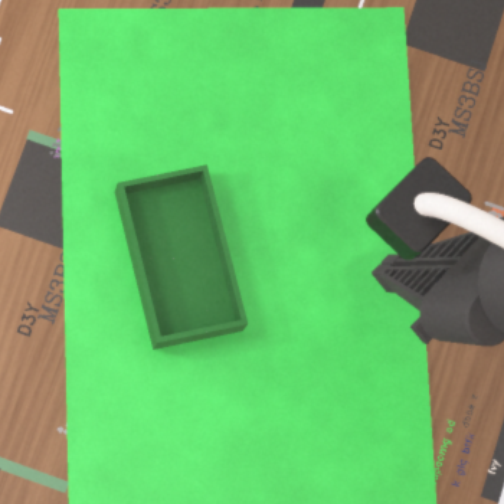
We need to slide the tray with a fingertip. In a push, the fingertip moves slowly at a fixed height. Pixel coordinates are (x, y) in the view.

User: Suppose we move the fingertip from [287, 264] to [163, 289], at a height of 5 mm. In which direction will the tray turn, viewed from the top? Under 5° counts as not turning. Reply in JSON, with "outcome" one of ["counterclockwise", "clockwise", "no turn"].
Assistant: {"outcome": "clockwise"}
